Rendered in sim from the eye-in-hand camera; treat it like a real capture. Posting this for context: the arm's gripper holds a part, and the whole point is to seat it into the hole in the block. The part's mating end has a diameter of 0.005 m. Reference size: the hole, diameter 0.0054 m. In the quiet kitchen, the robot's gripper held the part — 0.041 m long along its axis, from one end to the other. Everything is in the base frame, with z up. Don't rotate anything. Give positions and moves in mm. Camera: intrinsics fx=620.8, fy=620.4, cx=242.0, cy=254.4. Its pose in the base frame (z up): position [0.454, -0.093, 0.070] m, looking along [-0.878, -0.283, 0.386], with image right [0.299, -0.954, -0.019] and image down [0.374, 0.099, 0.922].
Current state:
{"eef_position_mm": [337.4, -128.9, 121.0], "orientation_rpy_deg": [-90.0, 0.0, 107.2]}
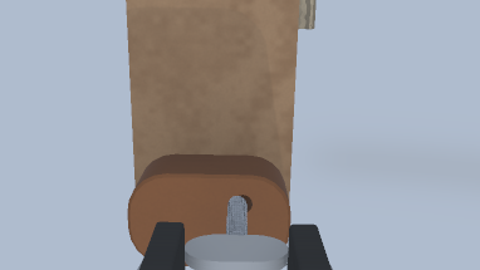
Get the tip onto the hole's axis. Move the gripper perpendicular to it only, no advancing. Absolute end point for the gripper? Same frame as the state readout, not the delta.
[337.8, -130.3, 123.9]
